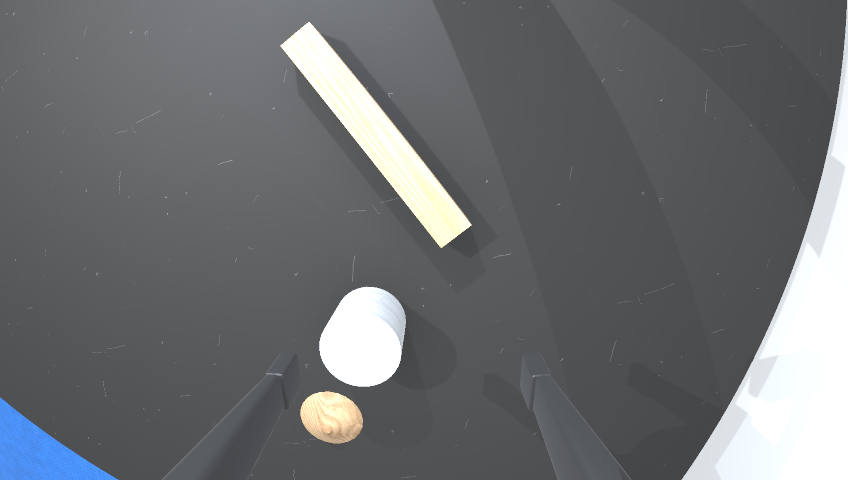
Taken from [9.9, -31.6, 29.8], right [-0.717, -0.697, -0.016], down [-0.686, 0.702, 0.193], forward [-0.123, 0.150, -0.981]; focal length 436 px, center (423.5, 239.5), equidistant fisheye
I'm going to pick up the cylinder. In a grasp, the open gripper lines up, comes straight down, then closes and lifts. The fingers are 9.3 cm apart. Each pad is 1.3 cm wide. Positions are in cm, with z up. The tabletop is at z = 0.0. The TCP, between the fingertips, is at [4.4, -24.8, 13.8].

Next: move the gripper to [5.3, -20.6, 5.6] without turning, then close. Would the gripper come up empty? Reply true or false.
true
